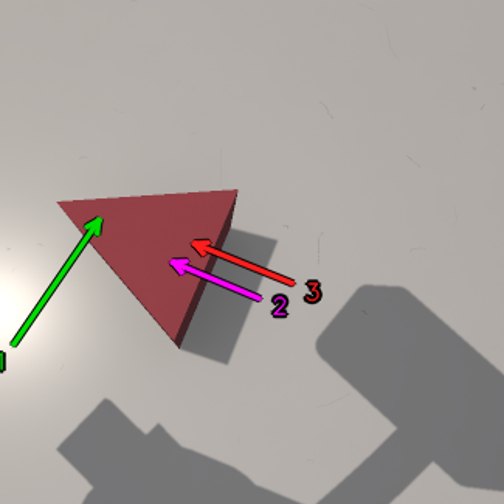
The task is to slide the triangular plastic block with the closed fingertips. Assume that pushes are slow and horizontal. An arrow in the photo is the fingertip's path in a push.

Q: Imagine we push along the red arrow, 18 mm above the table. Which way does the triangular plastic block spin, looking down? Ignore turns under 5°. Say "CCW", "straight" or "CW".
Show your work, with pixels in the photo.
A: The push goes from [292, 283] to [194, 243].
In the photo, it goes mostly left.
The center of mass is at [160, 258].
The push's line passes above the center of mass.
Pushing left, above the center of mass, turns it counterclockwise.
Answer: CCW
